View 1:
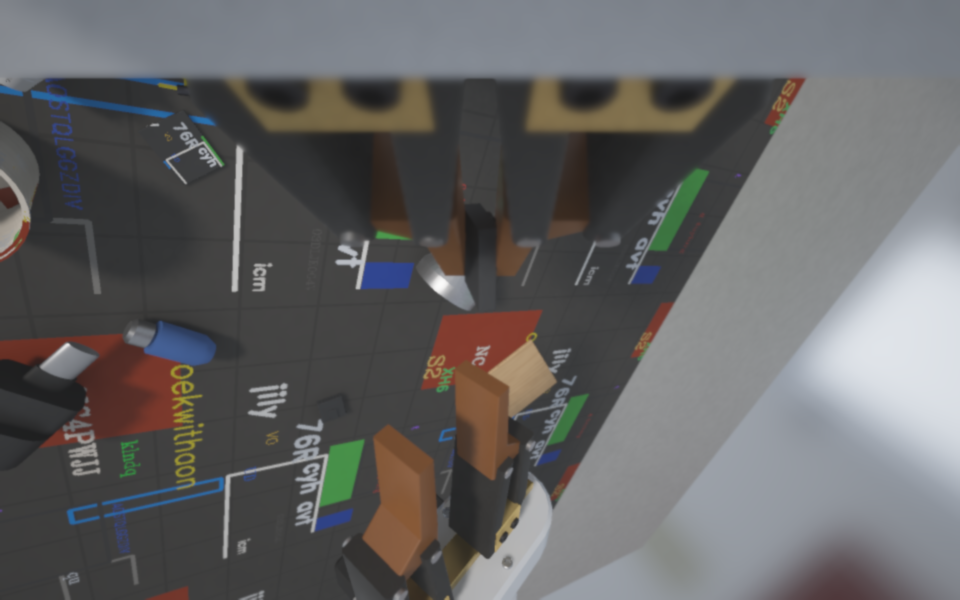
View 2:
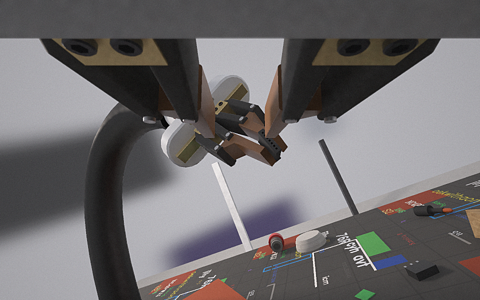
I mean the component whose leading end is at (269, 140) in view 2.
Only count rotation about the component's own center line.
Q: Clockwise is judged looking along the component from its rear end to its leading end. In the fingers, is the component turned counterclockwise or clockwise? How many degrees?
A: 13 deg counterclockwise
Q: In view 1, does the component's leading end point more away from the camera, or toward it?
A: Away
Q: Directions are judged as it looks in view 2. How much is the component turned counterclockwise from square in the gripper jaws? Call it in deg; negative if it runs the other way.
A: -13
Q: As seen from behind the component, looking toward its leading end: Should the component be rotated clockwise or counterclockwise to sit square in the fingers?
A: Clockwise
